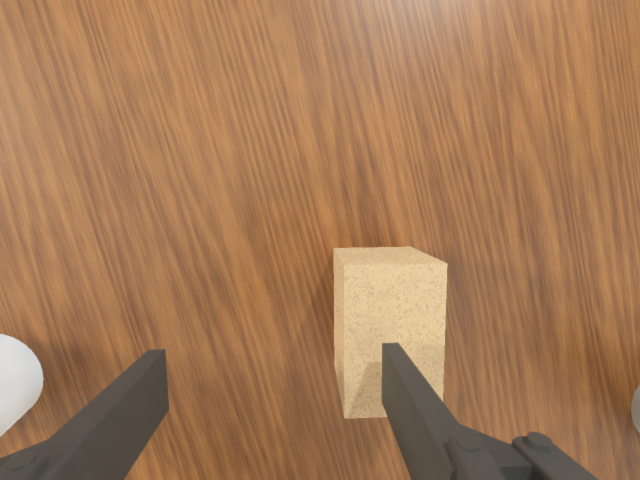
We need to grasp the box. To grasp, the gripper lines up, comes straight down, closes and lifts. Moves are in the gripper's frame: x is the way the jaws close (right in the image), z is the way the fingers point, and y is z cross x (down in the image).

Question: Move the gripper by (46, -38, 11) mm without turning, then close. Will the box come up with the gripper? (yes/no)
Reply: yes

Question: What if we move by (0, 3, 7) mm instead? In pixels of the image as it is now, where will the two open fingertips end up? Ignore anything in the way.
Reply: (175, 376) and (377, 370)

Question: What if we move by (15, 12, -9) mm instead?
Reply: (204, 426) and (430, 417)

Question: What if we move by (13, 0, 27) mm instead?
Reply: (221, 347) and (397, 342)
